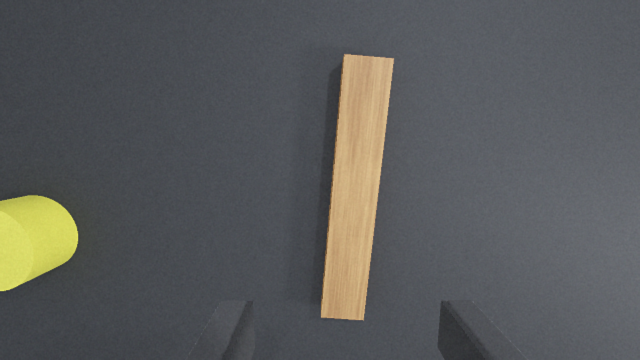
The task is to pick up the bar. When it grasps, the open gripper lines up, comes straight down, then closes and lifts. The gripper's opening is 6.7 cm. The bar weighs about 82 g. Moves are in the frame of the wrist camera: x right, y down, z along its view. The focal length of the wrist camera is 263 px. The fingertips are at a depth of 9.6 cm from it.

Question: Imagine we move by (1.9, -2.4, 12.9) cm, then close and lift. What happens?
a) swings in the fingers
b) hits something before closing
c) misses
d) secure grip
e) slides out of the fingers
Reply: d

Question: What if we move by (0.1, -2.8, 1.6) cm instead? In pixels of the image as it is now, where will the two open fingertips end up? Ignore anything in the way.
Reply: (267, 238) and (425, 238)

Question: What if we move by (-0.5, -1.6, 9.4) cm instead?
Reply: (280, 230) and (373, 230)

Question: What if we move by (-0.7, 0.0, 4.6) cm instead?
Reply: (262, 278) and (387, 277)

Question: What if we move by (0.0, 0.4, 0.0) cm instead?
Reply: (254, 335) and (438, 334)

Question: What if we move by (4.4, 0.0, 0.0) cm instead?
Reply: (376, 324) and (560, 323)

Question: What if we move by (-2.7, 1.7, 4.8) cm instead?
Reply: (227, 306) and (350, 306)
